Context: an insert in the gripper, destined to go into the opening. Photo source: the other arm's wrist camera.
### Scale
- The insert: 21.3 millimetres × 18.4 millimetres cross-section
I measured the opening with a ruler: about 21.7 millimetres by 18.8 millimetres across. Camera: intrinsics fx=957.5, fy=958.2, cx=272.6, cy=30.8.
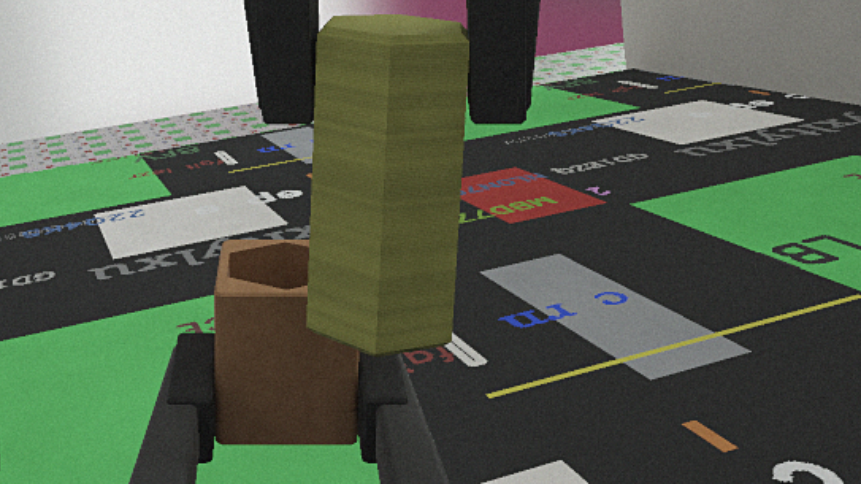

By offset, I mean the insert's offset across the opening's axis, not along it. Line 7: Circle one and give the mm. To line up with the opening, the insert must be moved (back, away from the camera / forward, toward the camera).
Back, away from the camera, 27.2 mm
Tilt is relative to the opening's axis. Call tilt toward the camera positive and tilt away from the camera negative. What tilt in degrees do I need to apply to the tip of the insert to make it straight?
+2.3°
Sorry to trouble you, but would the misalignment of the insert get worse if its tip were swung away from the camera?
Yes
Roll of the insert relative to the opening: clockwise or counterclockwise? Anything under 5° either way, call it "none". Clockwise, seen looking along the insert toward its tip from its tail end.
Clockwise
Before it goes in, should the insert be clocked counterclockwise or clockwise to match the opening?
counterclockwise
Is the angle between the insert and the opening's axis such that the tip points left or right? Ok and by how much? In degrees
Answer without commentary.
Left, 1.8°
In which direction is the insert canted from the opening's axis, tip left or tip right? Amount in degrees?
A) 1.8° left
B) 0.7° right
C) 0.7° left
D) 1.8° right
A
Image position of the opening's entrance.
(285, 264)
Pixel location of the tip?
(380, 323)
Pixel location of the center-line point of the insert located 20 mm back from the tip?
(387, 178)
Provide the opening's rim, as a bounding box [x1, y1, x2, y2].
[226, 243, 345, 288]
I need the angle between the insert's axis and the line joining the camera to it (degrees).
64.4°
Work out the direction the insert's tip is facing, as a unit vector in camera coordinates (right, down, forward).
[-0.03, 0.99, 0.16]
